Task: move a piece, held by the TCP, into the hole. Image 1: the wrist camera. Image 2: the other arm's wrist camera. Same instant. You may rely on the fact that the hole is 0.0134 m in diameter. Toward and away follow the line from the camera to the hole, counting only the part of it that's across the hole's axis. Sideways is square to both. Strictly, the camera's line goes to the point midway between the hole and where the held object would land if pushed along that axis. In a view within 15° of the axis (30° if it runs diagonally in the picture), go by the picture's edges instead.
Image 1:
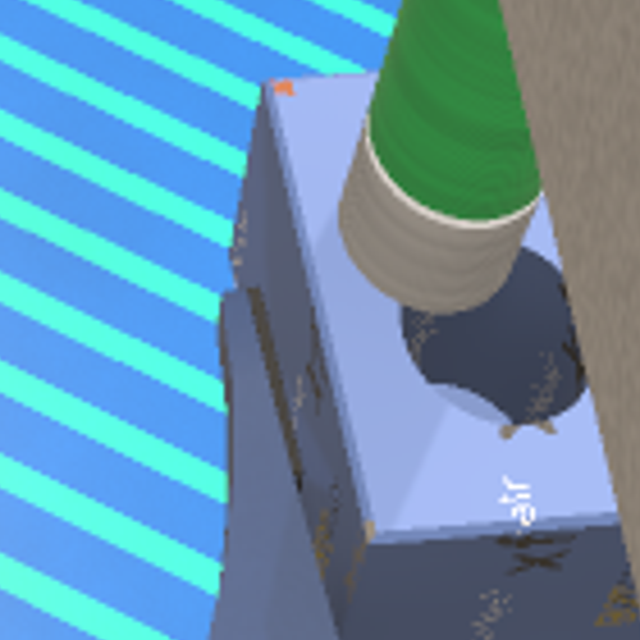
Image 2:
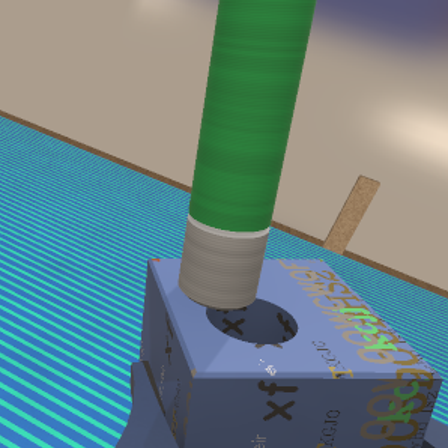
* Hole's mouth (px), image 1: (497, 328)
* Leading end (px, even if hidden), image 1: (423, 235)
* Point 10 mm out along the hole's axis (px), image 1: (522, 258)
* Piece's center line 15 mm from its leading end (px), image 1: (463, 126)
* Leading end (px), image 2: (215, 293)
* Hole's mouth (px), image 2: (250, 318)
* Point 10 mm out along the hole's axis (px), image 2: (260, 260)
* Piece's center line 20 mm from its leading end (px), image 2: (235, 178)
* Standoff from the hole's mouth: 0 mm
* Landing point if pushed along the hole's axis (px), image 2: (215, 294)
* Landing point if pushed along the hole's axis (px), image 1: (422, 237)

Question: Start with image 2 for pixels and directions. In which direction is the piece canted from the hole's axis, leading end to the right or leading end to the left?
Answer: Left

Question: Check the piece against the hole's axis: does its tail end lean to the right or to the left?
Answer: Right

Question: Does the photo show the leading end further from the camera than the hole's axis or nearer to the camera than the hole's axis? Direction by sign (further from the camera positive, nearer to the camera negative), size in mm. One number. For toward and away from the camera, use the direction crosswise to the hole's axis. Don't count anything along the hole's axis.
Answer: 5

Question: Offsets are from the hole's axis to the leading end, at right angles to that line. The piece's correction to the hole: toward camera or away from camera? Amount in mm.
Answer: Toward camera, 5 mm.

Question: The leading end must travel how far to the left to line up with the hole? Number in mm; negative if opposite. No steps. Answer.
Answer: -6

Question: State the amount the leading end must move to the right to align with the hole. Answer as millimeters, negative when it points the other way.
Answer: 6
